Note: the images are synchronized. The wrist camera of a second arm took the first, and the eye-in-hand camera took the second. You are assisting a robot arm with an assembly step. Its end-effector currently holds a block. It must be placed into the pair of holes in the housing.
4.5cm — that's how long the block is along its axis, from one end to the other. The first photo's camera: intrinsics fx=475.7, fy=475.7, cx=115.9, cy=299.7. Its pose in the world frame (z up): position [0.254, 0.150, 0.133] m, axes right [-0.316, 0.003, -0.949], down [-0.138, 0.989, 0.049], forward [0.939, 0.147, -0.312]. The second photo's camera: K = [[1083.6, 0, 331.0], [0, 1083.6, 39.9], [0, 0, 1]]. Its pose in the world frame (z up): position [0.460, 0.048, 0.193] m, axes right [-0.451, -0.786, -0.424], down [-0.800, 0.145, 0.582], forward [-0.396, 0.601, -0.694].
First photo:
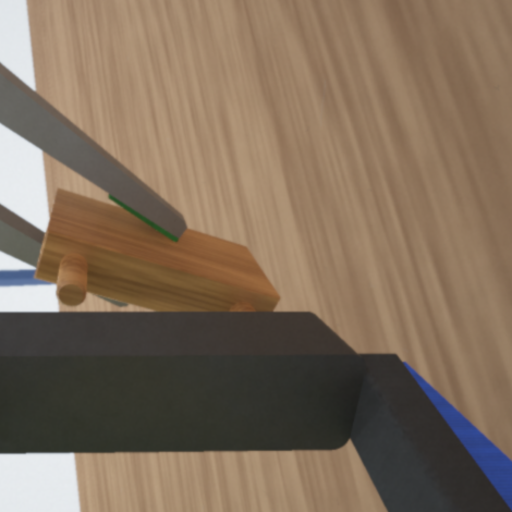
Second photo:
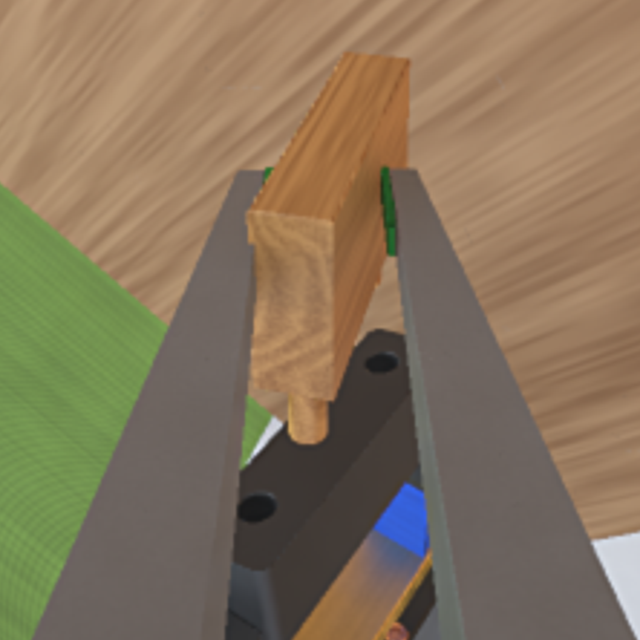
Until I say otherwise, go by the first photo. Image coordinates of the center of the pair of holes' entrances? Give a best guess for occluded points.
(146, 359)
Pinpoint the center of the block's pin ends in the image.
(167, 321)
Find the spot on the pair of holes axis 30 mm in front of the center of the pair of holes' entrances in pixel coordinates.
(134, 298)
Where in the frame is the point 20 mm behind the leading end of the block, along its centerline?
(157, 276)
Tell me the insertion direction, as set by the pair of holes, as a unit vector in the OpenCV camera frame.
[0.04, 0.37, -0.93]
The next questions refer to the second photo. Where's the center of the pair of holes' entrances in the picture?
(324, 428)
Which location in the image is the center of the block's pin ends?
(339, 350)
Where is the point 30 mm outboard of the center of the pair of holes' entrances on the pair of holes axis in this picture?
(301, 279)
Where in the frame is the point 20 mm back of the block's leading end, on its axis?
(339, 253)
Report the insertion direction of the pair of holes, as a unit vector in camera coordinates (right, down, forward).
[0.13, 0.94, 0.32]
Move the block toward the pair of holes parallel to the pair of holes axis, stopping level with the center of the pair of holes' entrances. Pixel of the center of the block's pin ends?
(348, 412)
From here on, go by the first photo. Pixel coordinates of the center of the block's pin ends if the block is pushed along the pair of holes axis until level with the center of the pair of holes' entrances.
(177, 350)
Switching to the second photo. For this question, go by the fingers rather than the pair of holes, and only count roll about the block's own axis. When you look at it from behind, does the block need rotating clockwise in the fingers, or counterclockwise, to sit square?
counterclockwise
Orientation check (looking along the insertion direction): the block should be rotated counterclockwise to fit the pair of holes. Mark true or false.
False
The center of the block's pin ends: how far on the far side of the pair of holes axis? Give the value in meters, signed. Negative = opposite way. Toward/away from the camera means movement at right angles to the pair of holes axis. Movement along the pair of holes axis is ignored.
0.0034
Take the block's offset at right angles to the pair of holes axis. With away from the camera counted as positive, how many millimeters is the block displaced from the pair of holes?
3.4 mm
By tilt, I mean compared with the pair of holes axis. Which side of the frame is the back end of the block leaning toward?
Right
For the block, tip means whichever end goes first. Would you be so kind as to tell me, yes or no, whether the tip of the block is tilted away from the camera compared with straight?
Yes
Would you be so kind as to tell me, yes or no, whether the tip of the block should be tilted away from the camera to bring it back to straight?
No
